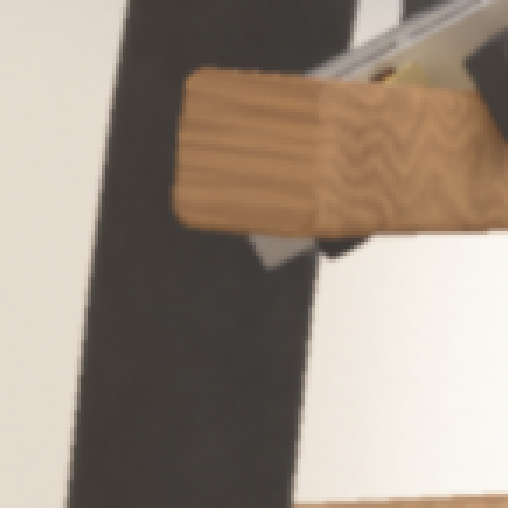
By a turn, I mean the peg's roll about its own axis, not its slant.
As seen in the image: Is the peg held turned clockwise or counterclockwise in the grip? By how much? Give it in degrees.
32 degrees clockwise
